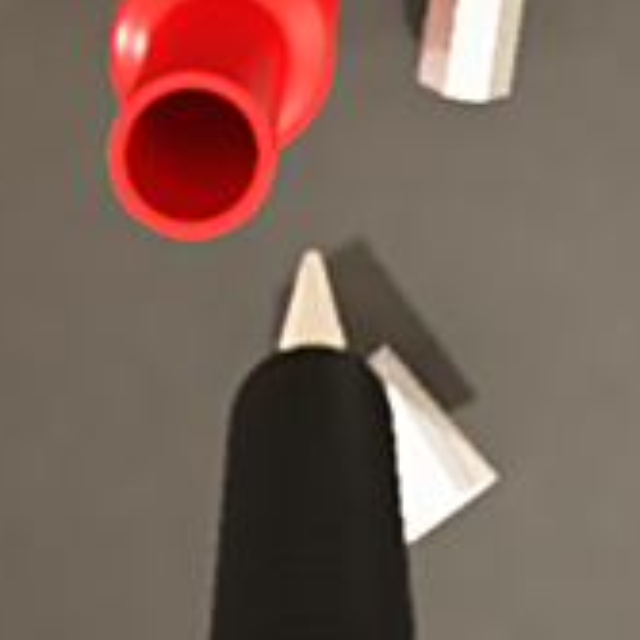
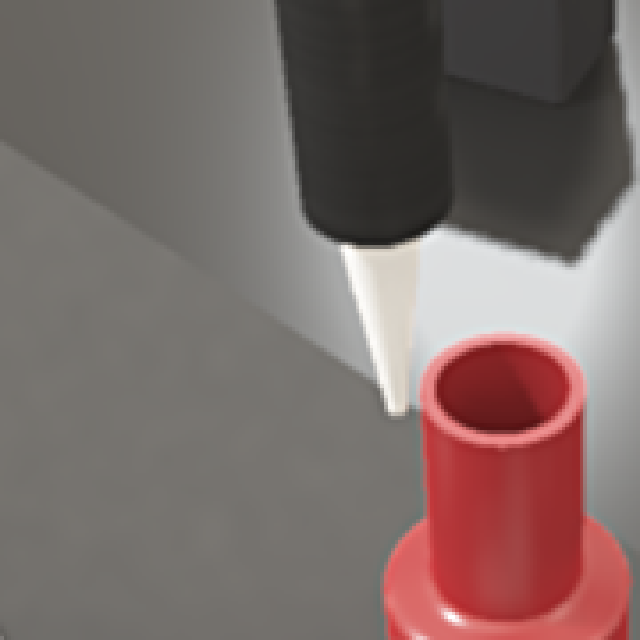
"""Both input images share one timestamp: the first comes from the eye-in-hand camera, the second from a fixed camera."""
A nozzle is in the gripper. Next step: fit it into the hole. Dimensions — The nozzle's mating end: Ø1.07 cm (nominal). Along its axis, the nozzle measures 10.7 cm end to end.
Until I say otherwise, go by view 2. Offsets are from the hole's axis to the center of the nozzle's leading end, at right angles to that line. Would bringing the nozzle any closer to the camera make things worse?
Yes
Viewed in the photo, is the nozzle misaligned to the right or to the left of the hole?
Left
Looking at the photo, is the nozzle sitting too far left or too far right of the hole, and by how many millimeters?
Too far left, 14 mm
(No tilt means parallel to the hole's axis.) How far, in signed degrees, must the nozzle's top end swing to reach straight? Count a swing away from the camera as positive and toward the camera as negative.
+2°
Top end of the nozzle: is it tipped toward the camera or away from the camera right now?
toward
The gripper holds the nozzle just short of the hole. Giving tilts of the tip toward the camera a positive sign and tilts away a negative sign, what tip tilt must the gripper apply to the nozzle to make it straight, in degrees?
+2°
